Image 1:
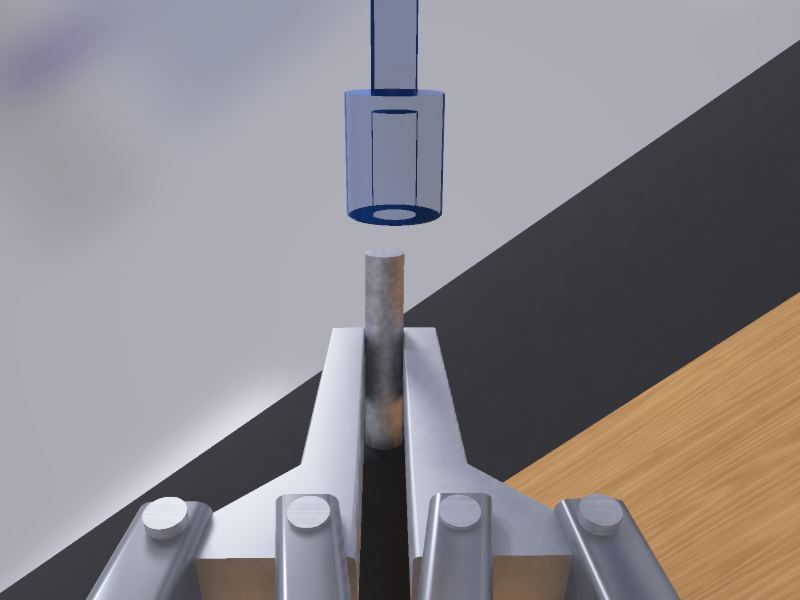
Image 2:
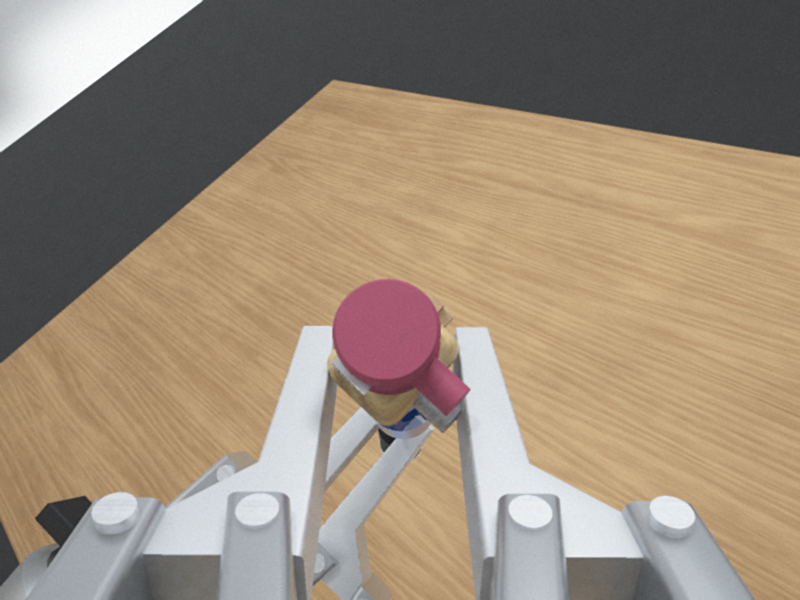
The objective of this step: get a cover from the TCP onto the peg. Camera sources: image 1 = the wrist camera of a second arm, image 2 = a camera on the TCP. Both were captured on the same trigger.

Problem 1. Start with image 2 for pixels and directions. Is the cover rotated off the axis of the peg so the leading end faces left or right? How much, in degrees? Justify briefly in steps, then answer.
Leading end at [404, 407]
50 mm back along its center line: [394, 364]
If it were straight, that would be at [408, 351]
The difference has a component of 14.3 px left
At about 6.48 px/mm, that's 14.3 / 6.48 = 2.2 mm
Its tail end leans asin(2.2 / 50) = 3° that way, so its leading end points right
Final answer: 3 degrees right
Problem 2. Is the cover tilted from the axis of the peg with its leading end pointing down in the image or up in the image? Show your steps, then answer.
Leading end at [404, 407]
50 mm back along its center line: [394, 364]
If it were straight, that would be at [408, 351]
The difference has a component of 12.1 px down in the image
At about 6.32 px/mm, that's 12.1 / 6.32 = 1.9 mm
Its tail end leans asin(1.9 / 50) = 2° that way, so its leading end points up in the image
Final answer: up
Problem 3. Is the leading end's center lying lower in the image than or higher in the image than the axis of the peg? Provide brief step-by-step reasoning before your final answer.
Leading end at [404, 407], peg at [404, 401]
Gap along the axis ≈ 6.2 mm
Pushed straight on, it lands at [403, 411]
Its miss has a component of 9.9 px down in the image
Scale that way ≈ 4.35 px/mm
Offset = 9.9 / 4.35 = 2.3 mm
Final answer: lower
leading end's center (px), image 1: [394, 214]
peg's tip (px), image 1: [384, 252]
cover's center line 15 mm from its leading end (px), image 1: [394, 109]
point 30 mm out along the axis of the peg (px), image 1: [385, 42]
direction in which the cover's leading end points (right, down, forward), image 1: [0.00, 0.94, 0.35]
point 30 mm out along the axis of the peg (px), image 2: [406, 373]
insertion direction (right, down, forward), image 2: [-0.01, 0.31, 0.95]
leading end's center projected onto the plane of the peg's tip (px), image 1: [394, 255]
